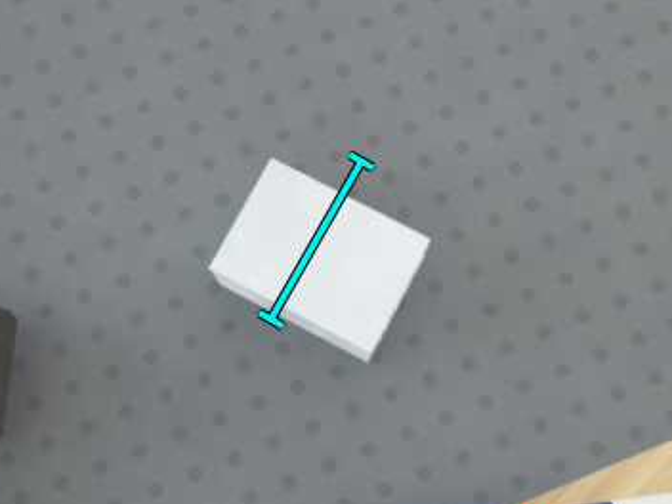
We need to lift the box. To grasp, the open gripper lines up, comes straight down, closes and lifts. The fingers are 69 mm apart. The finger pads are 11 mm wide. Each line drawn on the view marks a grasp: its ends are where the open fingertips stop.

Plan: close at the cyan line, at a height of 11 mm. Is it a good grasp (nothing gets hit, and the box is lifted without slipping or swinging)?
Yes.
